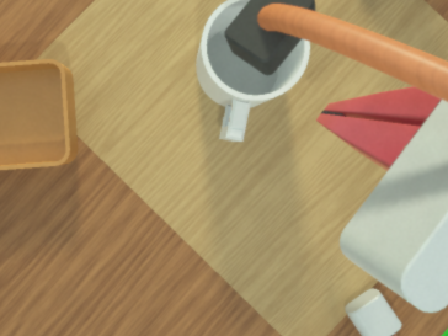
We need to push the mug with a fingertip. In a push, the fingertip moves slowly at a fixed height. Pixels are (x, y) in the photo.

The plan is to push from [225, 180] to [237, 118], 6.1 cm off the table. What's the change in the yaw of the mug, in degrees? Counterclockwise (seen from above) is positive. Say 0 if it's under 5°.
0
